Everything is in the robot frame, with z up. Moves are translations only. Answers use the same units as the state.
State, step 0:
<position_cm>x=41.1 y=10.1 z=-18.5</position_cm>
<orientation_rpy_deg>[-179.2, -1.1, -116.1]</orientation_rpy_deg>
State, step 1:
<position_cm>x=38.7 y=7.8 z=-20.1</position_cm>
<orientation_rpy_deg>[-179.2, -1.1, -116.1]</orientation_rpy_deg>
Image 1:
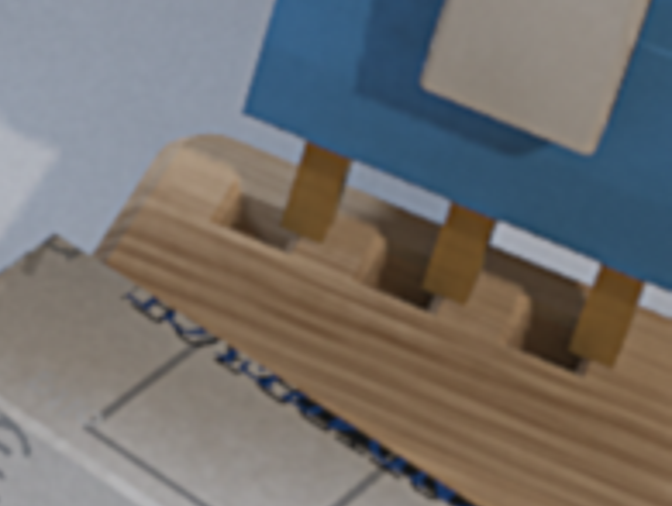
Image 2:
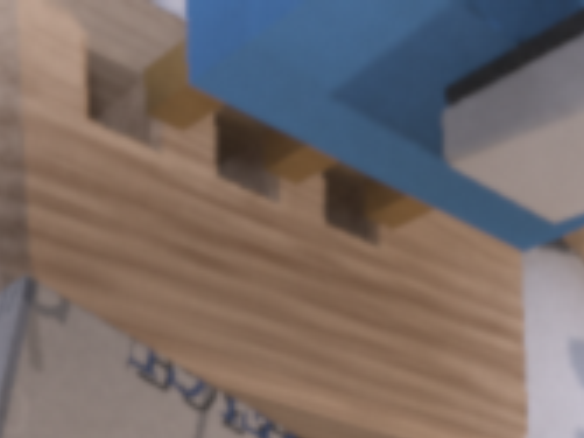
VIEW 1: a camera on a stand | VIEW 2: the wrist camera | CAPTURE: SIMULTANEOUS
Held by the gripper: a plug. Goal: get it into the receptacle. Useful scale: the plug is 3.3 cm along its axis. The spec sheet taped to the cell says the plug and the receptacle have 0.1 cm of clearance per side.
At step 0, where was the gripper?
x=41.1 y=10.1 z=-18.5
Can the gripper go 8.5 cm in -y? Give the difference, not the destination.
x=0.0 y=-8.5 z=0.0
